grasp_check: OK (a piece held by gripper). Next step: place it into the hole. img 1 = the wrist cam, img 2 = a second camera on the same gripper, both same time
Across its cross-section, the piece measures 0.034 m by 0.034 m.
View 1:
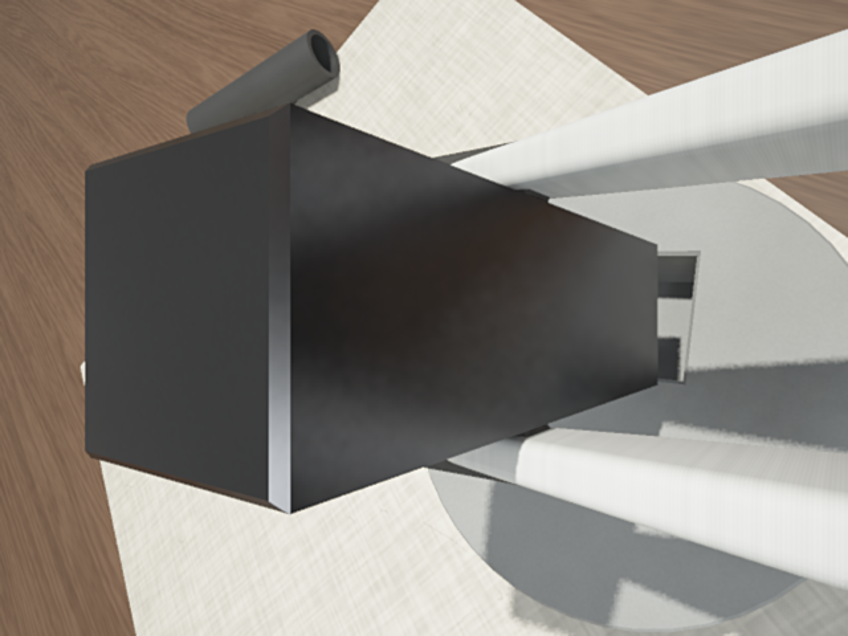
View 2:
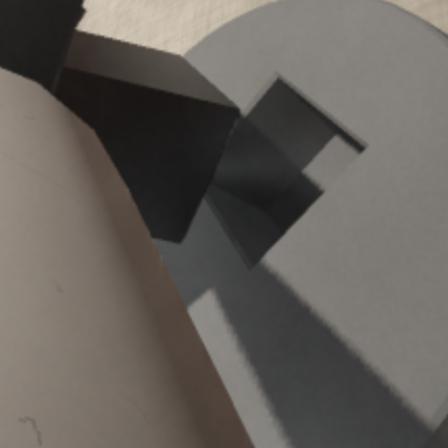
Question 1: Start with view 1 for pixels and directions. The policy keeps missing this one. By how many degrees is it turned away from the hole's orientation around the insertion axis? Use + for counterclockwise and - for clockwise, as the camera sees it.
3°
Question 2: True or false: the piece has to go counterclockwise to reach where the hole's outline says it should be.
False.
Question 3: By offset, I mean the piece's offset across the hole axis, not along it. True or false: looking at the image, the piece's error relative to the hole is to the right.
False
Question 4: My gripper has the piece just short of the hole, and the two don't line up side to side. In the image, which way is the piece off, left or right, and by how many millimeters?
Left, 3.8 mm
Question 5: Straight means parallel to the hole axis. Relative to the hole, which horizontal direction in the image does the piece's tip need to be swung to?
Left
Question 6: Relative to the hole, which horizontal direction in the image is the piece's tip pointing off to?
Right
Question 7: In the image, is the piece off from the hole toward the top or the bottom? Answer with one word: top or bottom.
bottom
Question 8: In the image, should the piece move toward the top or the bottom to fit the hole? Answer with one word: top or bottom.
top
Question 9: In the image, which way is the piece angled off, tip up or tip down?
Tip up
